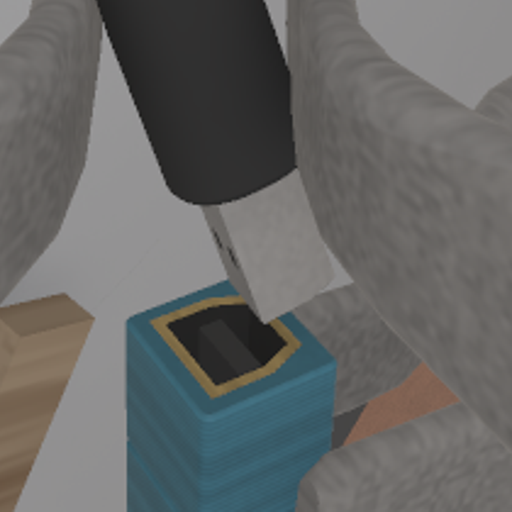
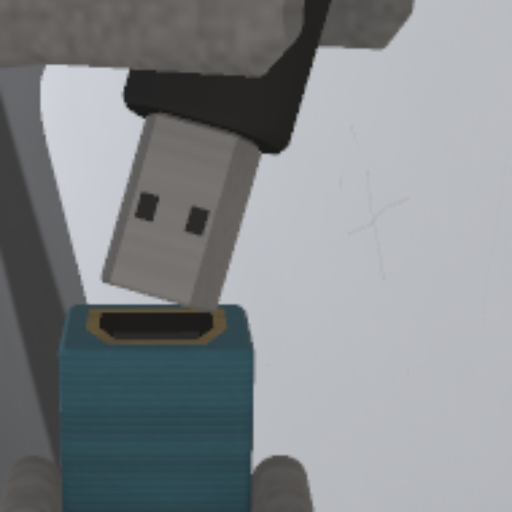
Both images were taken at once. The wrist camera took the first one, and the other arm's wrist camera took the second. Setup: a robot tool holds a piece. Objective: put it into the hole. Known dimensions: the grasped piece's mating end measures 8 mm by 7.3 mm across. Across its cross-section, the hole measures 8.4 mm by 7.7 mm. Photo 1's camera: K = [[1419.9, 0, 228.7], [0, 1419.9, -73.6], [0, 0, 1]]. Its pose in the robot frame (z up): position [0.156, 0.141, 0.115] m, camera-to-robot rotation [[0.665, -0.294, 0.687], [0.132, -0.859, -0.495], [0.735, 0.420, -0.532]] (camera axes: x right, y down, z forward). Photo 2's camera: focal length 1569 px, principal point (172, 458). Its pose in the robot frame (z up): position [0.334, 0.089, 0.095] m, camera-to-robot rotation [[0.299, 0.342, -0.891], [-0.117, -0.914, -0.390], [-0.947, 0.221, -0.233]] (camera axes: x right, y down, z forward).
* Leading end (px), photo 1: (285, 285)
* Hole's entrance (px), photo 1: (229, 338)
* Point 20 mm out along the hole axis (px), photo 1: (236, 137)
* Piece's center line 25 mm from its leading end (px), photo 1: (188, 23)
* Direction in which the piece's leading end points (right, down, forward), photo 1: [0.32, 0.90, 0.30]
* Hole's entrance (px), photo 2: (156, 325)
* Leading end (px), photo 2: (155, 297)
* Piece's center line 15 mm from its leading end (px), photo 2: (215, 87)
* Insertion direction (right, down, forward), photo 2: [0.00, 0.94, 0.34]
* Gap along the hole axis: 3.5 mm
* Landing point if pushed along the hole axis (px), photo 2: (155, 345)
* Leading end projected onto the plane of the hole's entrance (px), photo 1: (283, 317)
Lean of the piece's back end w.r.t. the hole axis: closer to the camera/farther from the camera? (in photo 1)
Farther
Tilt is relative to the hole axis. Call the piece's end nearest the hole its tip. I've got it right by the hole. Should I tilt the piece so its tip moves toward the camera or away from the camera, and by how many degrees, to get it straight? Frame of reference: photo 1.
Tip away from the camera, 6.1°
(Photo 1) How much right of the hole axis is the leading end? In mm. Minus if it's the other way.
4.4
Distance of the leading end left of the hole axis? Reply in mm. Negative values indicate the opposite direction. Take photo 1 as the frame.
-4.4
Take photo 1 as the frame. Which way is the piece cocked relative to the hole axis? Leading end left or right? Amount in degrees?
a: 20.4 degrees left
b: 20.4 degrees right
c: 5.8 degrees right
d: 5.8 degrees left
b
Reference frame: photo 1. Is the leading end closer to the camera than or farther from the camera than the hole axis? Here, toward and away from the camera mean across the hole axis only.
Farther
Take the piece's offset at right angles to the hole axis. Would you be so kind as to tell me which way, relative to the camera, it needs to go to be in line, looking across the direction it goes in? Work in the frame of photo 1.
Toward the camera
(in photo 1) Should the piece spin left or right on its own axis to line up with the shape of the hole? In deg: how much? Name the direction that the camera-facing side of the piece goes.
Right, 9.6 degrees
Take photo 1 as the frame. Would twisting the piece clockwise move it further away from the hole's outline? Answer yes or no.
Yes
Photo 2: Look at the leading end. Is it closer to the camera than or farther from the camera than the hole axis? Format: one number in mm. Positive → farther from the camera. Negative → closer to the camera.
-5.3
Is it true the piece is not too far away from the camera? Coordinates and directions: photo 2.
Yes
